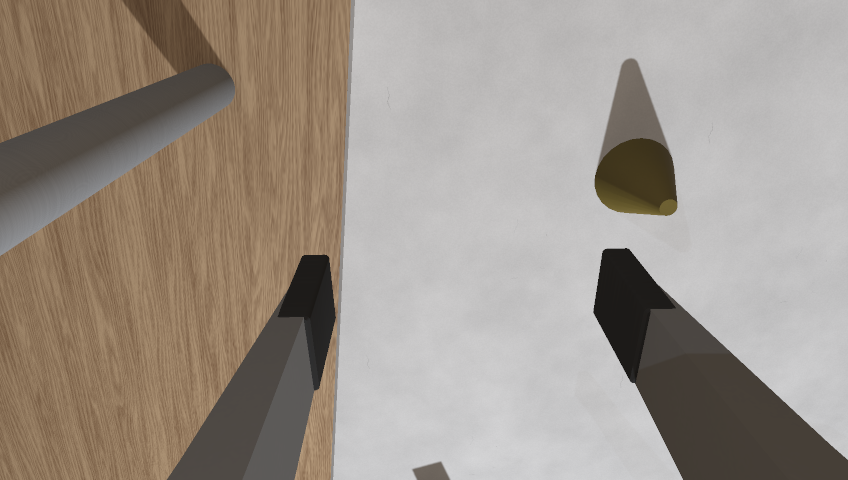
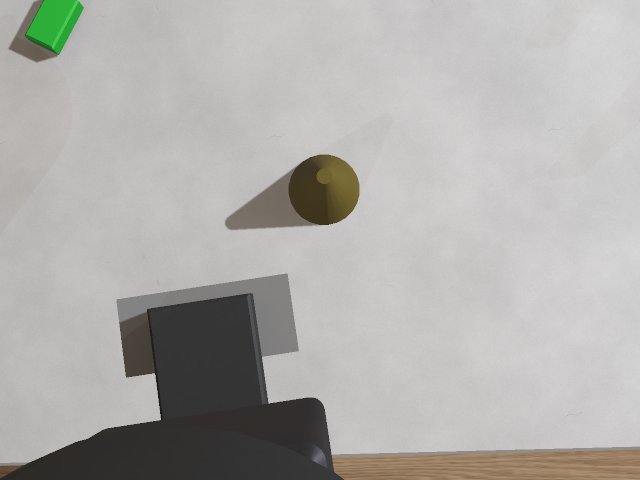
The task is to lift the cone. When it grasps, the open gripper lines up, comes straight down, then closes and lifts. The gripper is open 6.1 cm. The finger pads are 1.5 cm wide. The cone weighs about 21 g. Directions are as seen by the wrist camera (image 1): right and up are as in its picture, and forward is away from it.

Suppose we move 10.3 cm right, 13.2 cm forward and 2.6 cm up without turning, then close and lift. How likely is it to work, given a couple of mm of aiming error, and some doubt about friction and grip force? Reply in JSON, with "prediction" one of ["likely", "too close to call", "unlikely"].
{"prediction": "likely"}

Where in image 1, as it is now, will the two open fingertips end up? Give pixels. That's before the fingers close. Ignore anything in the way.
[593, 209] and [718, 206]

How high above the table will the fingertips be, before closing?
3.0 cm

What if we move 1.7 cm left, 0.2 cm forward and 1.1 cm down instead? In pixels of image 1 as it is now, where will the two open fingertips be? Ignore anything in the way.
[263, 333] and [523, 327]

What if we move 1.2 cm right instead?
[384, 287] and [648, 281]

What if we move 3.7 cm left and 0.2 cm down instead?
[173, 295] and [438, 289]

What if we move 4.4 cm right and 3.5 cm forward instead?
[502, 276] and [707, 272]
